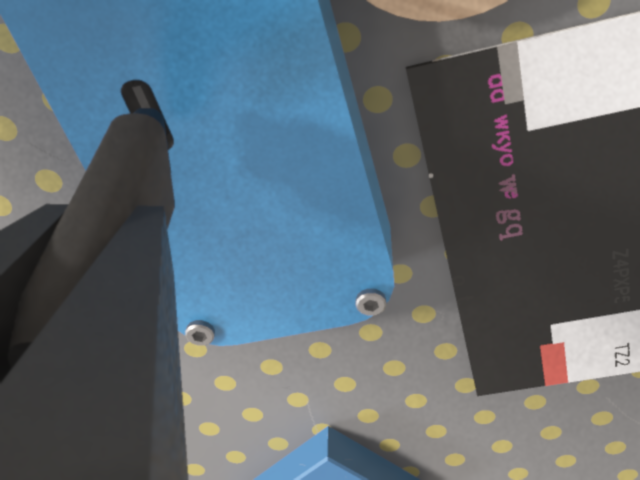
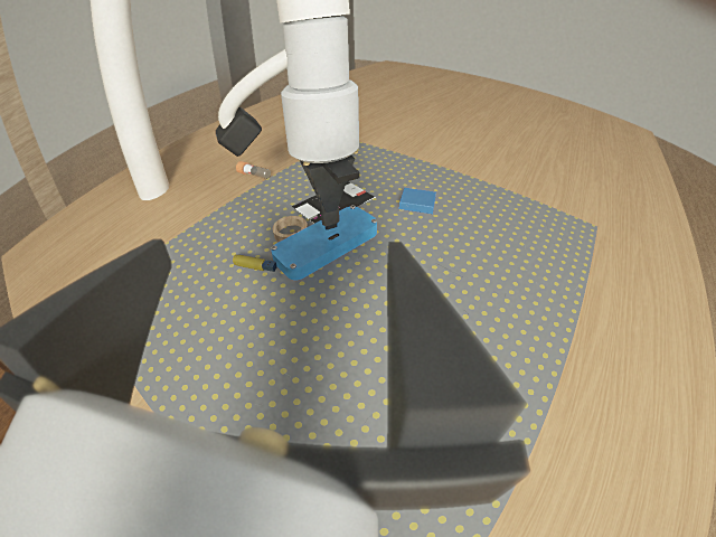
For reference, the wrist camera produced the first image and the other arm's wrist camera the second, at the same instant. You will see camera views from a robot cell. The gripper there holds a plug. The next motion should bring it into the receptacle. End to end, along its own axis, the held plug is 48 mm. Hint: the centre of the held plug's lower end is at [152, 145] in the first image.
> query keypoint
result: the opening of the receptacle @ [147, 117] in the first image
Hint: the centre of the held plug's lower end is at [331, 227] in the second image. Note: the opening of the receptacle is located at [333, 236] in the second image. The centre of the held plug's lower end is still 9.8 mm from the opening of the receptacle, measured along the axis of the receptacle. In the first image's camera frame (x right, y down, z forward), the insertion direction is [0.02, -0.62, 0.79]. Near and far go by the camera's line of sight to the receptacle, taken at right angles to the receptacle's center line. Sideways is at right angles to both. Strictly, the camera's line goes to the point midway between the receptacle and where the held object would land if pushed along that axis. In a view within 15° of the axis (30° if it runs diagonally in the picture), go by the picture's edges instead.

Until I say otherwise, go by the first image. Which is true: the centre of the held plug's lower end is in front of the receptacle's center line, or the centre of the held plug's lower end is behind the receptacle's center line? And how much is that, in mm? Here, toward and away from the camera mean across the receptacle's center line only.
in front, 1.9 mm
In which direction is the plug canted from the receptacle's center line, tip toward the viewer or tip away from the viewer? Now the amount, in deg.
0 degrees
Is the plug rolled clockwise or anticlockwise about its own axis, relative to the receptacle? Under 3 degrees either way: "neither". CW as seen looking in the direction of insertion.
clockwise
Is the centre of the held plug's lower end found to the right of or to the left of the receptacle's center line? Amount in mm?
right, 2.3 mm
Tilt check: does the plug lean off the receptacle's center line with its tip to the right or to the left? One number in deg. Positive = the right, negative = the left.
0
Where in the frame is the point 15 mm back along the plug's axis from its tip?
[129, 202]
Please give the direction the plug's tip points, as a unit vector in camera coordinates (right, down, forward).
[0.02, -0.62, 0.79]
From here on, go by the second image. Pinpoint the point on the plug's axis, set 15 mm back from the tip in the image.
[330, 215]
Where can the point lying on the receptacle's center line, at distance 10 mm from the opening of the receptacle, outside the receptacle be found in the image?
[333, 228]
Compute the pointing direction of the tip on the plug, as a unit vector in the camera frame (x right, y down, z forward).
[0.01, 0.73, 0.68]
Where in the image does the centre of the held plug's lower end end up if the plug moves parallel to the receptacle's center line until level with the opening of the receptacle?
[332, 235]
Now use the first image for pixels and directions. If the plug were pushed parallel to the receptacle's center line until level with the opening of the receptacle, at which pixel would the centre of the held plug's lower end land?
[165, 113]
